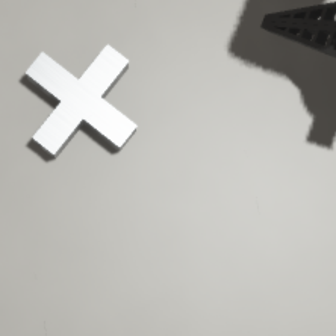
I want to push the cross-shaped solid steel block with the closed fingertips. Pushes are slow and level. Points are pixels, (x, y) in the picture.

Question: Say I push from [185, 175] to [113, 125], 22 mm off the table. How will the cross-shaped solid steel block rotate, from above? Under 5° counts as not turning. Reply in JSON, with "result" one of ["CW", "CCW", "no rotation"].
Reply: {"result": "no rotation"}

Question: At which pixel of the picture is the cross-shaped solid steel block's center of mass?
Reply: [81, 102]
